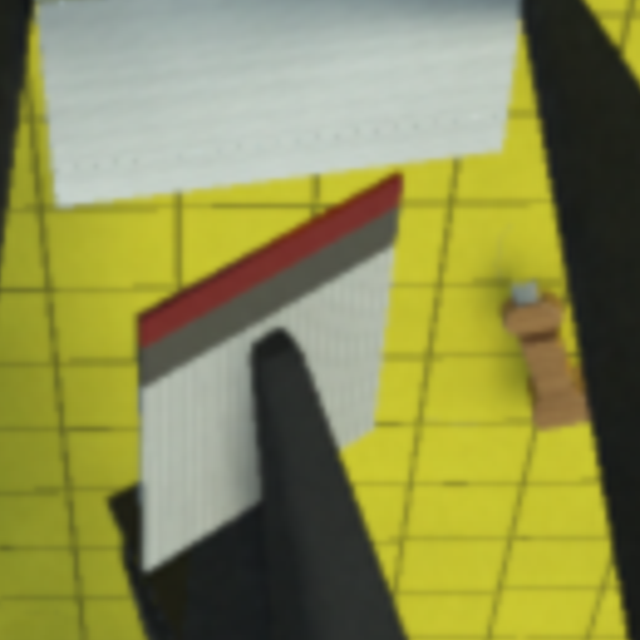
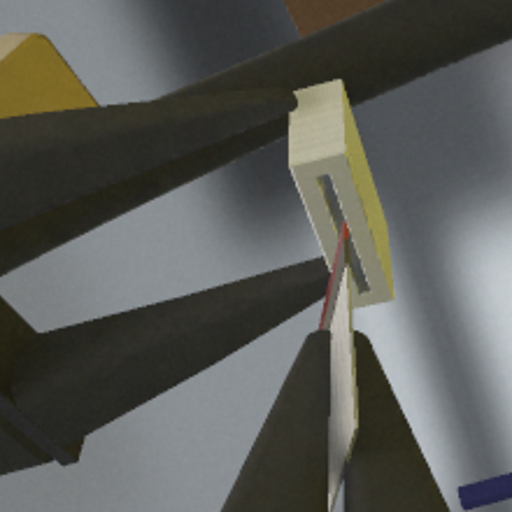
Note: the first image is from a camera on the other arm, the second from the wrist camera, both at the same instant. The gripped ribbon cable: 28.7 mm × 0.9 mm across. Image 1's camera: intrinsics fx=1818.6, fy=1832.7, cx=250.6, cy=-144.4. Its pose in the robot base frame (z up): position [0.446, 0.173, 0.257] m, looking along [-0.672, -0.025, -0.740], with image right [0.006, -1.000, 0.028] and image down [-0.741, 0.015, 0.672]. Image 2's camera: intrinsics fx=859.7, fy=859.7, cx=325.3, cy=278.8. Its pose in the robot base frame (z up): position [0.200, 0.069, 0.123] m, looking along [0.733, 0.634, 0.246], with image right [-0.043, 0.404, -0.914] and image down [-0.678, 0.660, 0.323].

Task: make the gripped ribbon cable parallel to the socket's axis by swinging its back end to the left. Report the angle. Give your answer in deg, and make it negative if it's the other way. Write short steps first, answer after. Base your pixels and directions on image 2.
Leading end at (331, 282)
30 mm back along its center line: (336, 420)
If it were straight, that would be at (335, 417)
The difference has a component of 0.7 px to the right
At about 6.51 px/mm, that's 0.7 / 6.51 = 0.1 mm
Its back end leans asin(0.1 / 30) = 0° that way
So: 0

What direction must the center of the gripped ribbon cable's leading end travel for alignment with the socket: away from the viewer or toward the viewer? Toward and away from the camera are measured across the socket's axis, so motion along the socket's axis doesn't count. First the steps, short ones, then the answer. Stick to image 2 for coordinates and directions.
Image 2: leading end at (331, 282), socket at (345, 238)
Image 1: leading end at (275, 242), socket at (272, 134)
Let g be the gap along the axis, d the offset away from image 2's camera, and s the offset to the right in image 2
s ≈ -2.9 mm
In image 2 it looks 7.8 mm out along the axis: 0.65 g + 0.76 d + 0.01 s = 7.8
In image 1 it looks 0.4 mm across the axis (right is positive): -0.91 d - 0.41 s = 0.4
Solving: g = 11.0 mm, d = 0.9 mm
So: toward

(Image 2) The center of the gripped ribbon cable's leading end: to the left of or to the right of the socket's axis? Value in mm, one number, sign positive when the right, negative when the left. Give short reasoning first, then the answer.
Leading end at (331, 282), socket at (345, 238)
Gap along the axis ≈ 11.0 mm
Pushed straight in, it lands at (330, 242)
Its miss has a component of 15.5 px to the left
Scale that way ≈ 5.33 px/mm
Offset = 15.5 / 5.33 = 2.9 mm
So: -2.9

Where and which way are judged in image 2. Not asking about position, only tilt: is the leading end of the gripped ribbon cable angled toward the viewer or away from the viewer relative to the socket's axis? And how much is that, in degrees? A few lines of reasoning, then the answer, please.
Leading end at (331, 282)
30 mm back along its center line: (336, 420)
If it were straight, that would be at (335, 417)
The difference has a component of 2.3 px away from the viewer
At about 4.0 px/mm, that's 2.3 / 4.0 = 0.6 mm
Its back end leans asin(0.6 / 30) = 1° that way, so its leading end points toward the viewer
So: 1° toward

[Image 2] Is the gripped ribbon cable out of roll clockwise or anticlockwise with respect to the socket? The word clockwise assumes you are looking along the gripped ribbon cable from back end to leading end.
clockwise

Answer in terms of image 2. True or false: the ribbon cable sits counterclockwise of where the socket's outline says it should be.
False.

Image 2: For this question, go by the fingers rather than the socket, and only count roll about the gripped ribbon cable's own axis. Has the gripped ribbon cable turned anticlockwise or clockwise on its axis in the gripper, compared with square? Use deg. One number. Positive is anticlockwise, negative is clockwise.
-8
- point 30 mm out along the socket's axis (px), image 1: (268, 340)
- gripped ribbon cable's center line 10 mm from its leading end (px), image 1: (271, 310)
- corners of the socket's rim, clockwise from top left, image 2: (317, 177), (329, 175), (370, 292), (359, 294)
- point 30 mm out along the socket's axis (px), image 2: (351, 359)
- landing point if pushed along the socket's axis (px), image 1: (276, 161)
